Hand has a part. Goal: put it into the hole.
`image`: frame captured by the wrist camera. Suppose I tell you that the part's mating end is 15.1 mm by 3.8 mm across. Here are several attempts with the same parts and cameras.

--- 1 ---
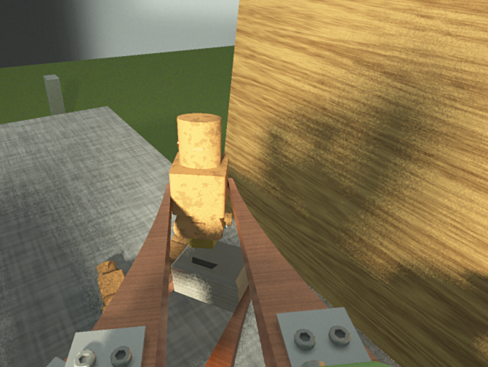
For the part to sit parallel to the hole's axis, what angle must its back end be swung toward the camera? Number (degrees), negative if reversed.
-2
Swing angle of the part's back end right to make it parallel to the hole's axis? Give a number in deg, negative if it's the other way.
-3

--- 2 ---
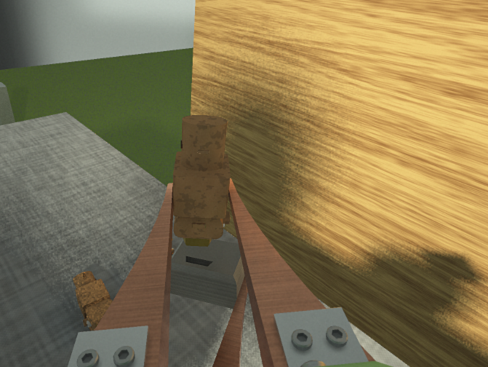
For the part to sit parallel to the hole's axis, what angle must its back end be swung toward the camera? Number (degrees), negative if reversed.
-5
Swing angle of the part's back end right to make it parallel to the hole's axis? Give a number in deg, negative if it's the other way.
-7

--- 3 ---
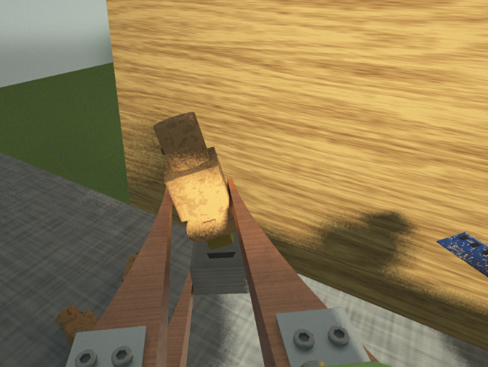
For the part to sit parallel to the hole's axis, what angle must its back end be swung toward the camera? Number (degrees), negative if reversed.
1
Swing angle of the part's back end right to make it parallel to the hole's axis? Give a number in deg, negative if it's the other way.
11

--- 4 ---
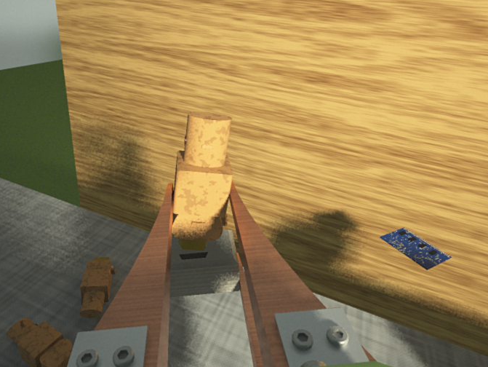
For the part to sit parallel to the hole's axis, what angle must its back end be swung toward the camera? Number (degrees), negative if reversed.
1
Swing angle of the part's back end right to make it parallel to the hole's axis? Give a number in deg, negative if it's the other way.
-11

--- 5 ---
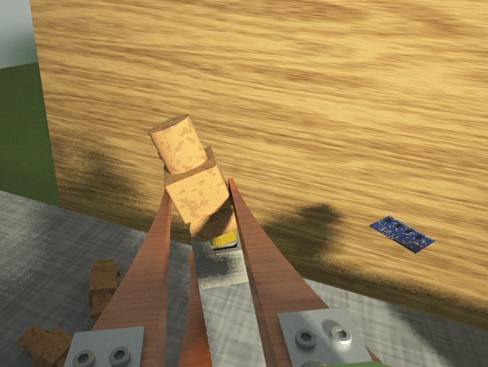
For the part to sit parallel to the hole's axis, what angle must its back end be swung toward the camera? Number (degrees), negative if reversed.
-2
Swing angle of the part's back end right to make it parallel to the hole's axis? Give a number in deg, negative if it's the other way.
18

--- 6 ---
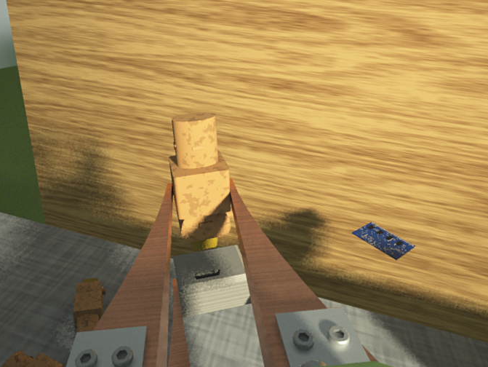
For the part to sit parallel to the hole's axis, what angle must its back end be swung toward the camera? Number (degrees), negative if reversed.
0
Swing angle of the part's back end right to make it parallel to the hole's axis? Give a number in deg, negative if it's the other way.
0

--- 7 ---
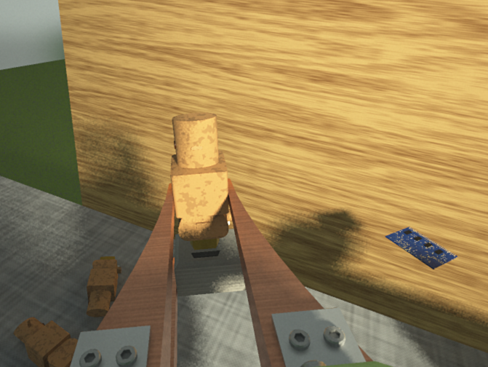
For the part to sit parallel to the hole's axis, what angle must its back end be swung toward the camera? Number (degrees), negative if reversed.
0
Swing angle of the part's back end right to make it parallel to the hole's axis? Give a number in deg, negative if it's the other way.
0

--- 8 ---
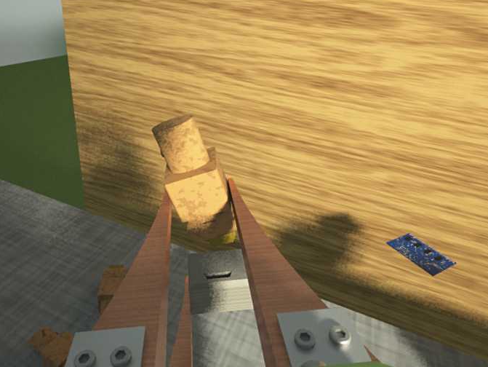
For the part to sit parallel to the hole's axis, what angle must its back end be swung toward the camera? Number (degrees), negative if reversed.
-2
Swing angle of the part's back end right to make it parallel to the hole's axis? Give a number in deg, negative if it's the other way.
15
